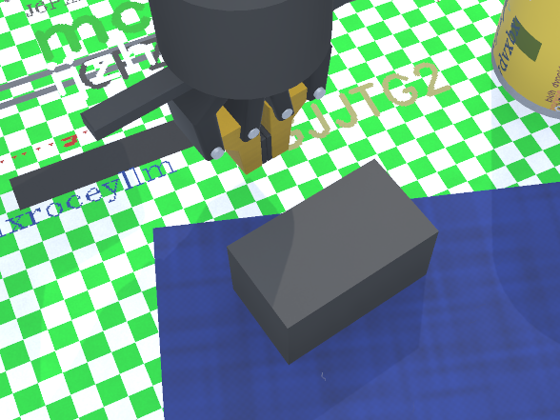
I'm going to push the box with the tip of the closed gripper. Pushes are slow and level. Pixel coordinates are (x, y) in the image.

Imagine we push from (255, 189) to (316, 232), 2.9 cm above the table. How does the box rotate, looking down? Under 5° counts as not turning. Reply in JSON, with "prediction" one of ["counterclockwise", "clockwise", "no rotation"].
{"prediction": "no rotation"}
